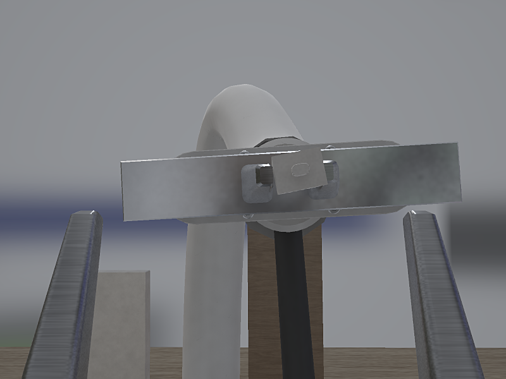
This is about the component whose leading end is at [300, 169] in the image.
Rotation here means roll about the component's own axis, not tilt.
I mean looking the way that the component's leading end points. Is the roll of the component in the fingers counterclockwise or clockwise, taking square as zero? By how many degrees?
8° clockwise
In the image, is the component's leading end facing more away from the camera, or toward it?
Toward
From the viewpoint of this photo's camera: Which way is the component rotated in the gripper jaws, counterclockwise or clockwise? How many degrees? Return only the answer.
8° counterclockwise
